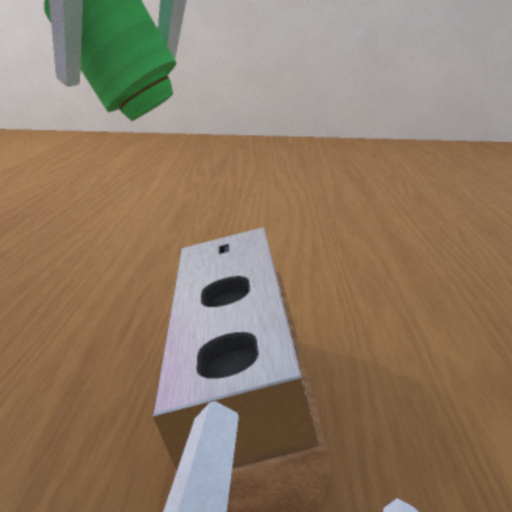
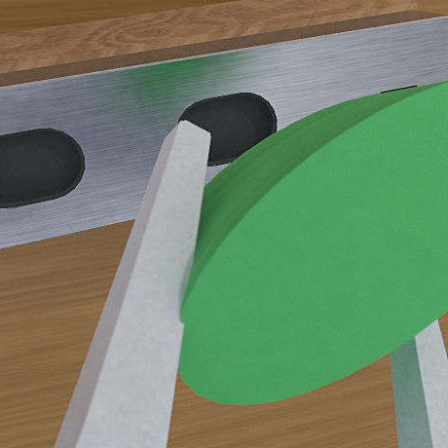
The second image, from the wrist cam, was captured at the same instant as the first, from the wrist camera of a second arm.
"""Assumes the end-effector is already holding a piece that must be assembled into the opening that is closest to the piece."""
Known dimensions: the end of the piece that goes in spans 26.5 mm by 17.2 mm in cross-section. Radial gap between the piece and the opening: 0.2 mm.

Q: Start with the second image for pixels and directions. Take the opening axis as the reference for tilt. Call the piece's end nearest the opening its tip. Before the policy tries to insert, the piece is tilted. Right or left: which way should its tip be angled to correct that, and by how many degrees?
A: Right, 3 degrees
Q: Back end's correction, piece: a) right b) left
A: b
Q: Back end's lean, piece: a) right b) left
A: a
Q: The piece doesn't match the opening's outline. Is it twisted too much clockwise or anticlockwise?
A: anticlockwise
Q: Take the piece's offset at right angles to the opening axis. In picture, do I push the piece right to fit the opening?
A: Yes
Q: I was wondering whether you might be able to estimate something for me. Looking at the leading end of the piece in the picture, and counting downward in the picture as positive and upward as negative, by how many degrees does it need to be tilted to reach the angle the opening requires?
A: -16°
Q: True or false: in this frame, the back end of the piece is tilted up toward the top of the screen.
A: True
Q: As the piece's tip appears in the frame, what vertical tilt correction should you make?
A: Tip tilted up
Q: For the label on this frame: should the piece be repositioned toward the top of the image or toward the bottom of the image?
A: Bottom
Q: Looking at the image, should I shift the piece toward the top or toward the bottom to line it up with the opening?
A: Shift it toward the bottom of the image.
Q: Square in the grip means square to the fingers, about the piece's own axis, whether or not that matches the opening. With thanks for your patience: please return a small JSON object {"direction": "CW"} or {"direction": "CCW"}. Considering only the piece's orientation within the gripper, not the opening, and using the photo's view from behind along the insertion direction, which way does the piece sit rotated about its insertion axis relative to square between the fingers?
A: {"direction": "CW"}
